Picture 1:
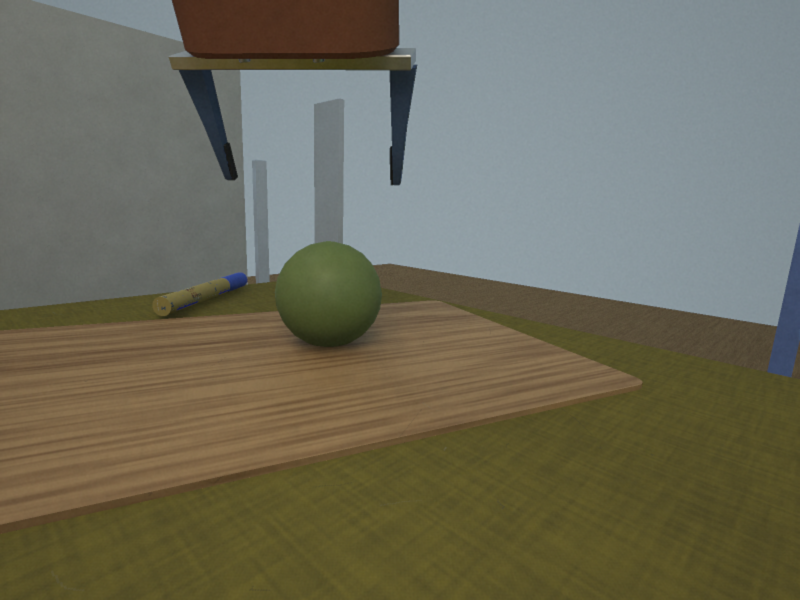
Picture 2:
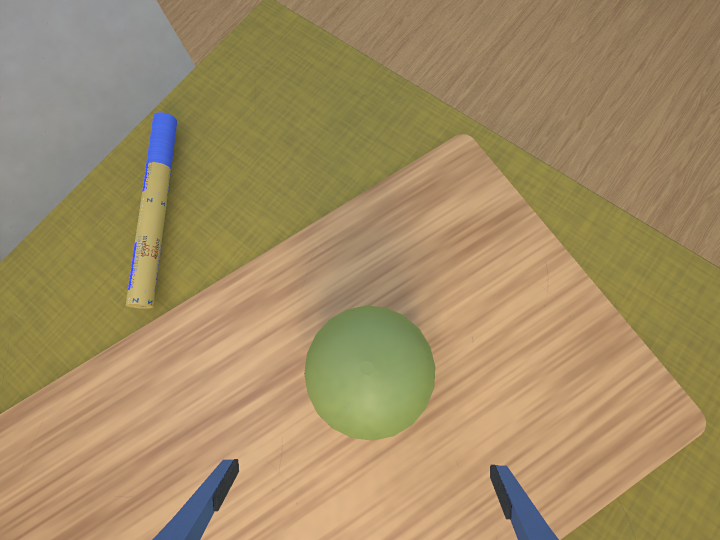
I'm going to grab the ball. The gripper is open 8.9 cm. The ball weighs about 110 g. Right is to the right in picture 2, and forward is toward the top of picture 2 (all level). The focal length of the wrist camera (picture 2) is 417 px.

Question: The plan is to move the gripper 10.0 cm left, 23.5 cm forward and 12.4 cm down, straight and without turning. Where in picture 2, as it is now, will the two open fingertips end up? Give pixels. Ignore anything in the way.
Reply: (191, 119) and (300, 116)

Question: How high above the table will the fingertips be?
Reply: -1.8 cm

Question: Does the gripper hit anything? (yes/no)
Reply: yes

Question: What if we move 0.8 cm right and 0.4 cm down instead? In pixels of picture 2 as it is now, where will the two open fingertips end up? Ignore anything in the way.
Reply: (263, 462) and (508, 468)

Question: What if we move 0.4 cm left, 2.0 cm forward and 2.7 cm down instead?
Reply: (254, 404) and (460, 407)
